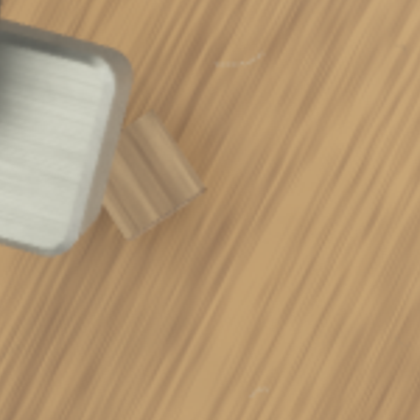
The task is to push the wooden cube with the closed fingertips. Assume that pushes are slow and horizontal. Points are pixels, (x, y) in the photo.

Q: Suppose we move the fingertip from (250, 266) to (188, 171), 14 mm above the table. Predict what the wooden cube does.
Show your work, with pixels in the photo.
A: In the photo, it goes mostly up.
The center of mass is at (142, 176).
The push's line passes right of the center of mass.
Pushing up, right of the center of mass, turns it counterclockwise.
Answer: It slides, and turns counterclockwise by about 45° (seen from above).
